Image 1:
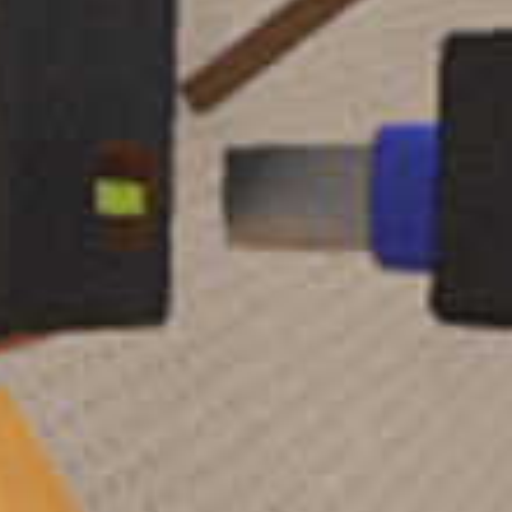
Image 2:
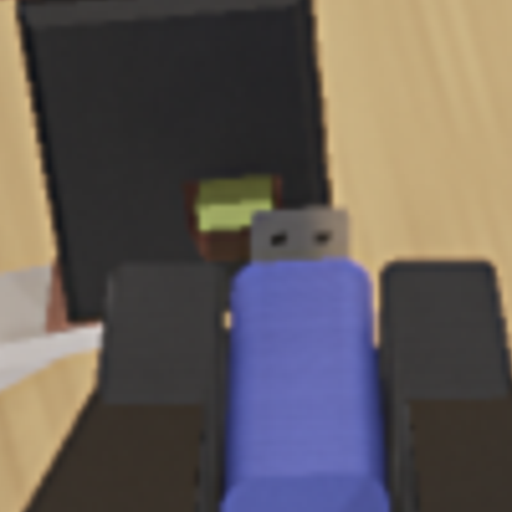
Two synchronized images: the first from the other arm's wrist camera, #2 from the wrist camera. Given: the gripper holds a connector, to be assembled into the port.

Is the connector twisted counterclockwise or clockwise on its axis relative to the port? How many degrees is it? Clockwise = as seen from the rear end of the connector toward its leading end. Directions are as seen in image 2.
2° clockwise
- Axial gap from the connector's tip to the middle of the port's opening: 6.6 mm
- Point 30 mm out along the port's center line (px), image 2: (228, 396)
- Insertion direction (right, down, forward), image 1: [-0.88, 0.03, 0.48]
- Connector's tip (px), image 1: (244, 200)
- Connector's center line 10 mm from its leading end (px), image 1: (369, 200)
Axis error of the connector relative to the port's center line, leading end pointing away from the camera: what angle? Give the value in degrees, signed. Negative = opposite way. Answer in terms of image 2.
0
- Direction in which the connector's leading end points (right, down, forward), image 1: [-0.88, 0.03, 0.48]
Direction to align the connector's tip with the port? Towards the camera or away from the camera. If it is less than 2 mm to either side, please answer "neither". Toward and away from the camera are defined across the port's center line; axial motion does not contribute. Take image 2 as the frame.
neither
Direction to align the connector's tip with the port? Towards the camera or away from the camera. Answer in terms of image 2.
Away
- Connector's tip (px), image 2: (303, 247)
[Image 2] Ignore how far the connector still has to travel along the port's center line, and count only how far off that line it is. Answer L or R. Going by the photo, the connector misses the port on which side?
R
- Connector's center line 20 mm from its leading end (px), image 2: (305, 365)
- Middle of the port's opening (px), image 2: (235, 219)
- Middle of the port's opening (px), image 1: (128, 198)
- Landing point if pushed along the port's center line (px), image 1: (167, 199)
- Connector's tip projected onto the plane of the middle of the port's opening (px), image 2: (302, 212)
